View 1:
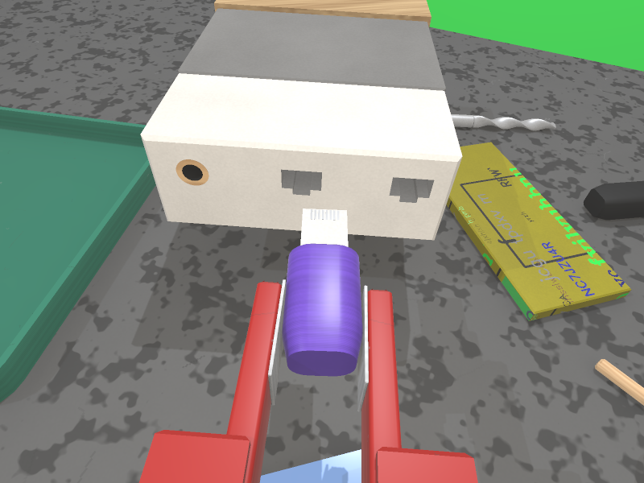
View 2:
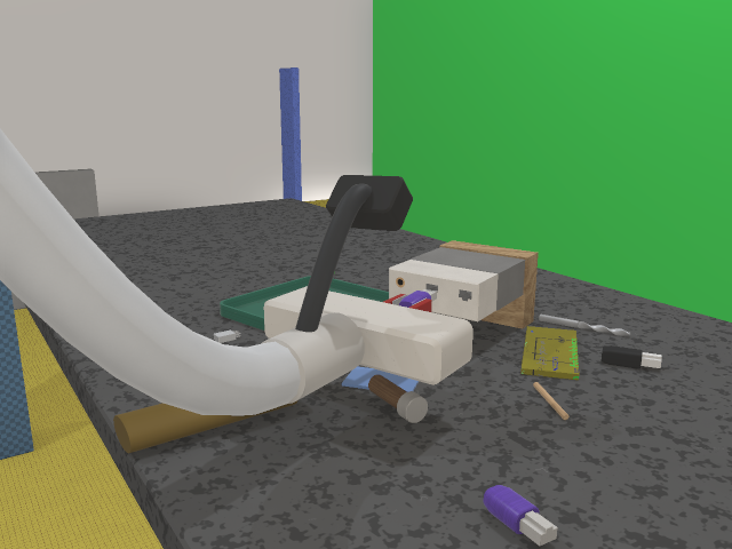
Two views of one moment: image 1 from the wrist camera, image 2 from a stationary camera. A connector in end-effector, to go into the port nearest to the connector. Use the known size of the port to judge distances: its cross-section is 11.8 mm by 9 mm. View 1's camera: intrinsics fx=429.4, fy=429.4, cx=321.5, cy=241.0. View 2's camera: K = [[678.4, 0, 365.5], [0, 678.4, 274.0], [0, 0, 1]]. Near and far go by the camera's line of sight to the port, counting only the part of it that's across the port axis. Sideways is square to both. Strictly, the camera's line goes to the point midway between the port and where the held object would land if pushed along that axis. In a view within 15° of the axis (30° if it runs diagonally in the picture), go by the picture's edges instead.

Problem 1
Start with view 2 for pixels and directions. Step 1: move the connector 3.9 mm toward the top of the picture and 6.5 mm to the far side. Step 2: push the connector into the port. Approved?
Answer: Not yet. Swing the connector's tail end 3° toward the top of the picture, pivoting on its tip. Then make that move, and push it straight in.
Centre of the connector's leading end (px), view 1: (324, 217)
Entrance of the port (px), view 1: (301, 180)
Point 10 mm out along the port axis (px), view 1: (298, 203)
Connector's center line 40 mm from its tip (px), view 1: (322, 355)
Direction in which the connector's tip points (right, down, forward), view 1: [0.02, -0.75, 0.66]
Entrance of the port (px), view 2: (431, 288)
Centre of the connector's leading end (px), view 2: (430, 293)
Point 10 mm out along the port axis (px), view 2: (426, 290)
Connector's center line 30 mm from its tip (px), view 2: (413, 304)
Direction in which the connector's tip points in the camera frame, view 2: [0.53, -0.25, 0.81]
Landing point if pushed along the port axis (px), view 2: (439, 289)
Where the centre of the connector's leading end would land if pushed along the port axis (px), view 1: (327, 182)
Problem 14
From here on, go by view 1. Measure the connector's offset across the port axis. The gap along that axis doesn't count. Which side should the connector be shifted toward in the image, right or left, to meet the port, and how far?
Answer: Left, 7.6 mm
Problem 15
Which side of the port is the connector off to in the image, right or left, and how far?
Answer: Right, 7.6 mm
